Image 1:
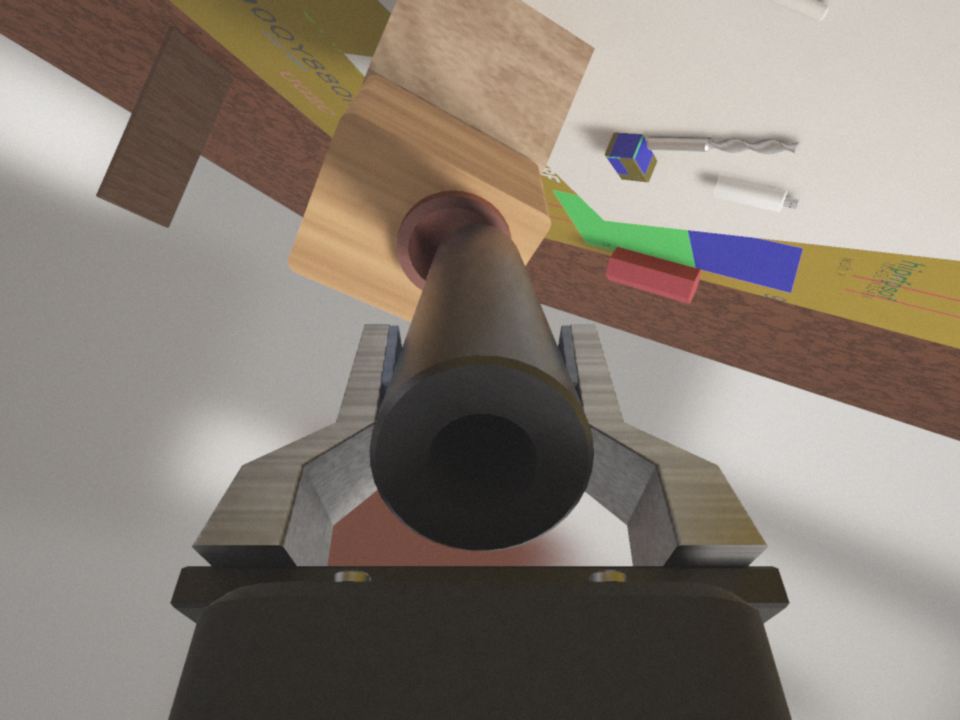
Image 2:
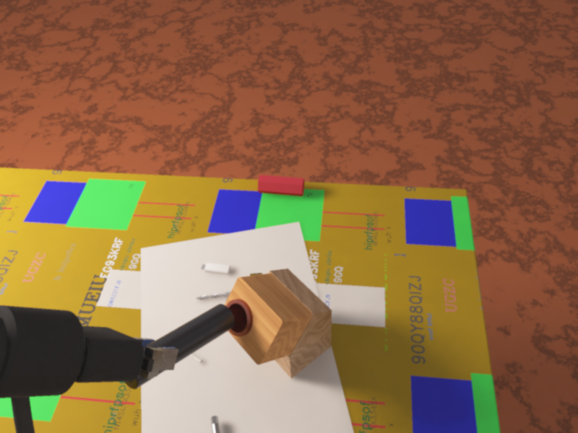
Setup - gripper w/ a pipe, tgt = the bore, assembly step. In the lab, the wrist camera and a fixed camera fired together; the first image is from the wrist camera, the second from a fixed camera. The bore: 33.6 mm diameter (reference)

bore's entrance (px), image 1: (454, 251)
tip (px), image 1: (477, 269)
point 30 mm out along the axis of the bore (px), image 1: (451, 295)
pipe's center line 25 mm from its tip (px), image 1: (478, 286)
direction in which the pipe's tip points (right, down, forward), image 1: [-0.01, -0.36, 0.93]
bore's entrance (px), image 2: (236, 317)
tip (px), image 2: (224, 316)
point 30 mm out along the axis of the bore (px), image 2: (217, 322)
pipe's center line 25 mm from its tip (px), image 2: (208, 326)
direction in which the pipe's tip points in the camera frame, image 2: [0.64, -0.31, 0.70]
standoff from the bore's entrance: 10 mm
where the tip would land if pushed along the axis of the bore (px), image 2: (231, 315)
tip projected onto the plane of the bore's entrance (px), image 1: (477, 255)
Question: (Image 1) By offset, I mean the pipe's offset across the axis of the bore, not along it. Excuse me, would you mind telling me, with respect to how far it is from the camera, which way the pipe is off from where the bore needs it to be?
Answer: Too far from the camera
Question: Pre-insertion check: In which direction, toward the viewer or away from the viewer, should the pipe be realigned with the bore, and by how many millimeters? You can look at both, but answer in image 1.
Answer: Toward the viewer, 1 mm
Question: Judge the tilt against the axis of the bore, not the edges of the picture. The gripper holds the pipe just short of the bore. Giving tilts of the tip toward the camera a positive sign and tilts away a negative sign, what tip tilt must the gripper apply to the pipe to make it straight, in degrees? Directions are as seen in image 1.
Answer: +18°
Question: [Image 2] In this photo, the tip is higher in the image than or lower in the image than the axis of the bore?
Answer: higher
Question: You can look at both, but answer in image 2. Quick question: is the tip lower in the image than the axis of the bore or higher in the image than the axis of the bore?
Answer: higher
